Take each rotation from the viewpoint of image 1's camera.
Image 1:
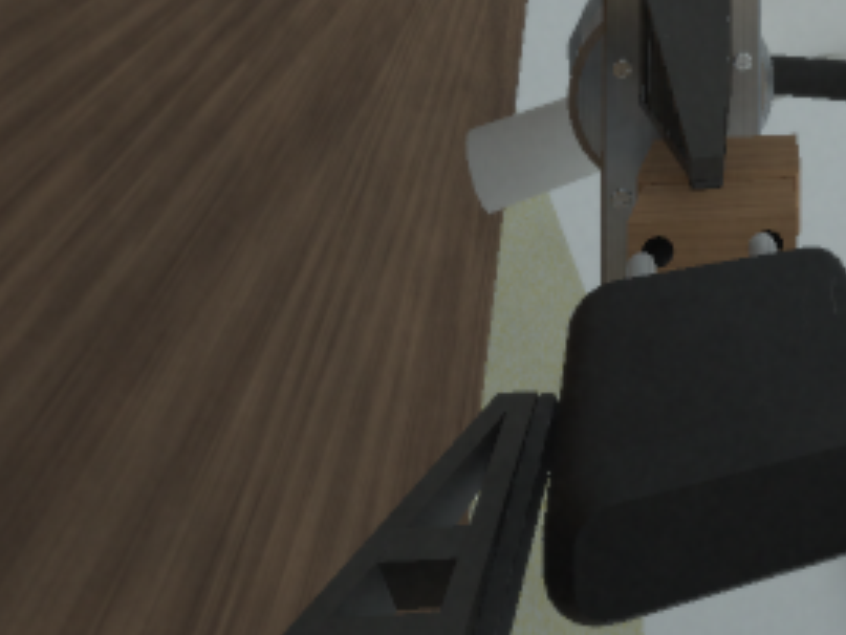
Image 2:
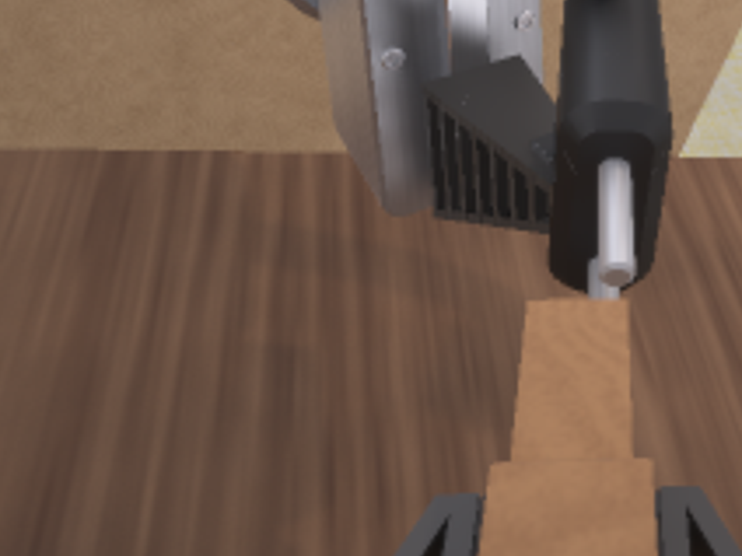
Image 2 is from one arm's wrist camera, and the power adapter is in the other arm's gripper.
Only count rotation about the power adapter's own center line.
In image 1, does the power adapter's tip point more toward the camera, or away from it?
away
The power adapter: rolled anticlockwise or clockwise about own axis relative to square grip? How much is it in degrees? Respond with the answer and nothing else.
5° anticlockwise
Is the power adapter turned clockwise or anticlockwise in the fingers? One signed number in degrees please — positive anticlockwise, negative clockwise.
+5
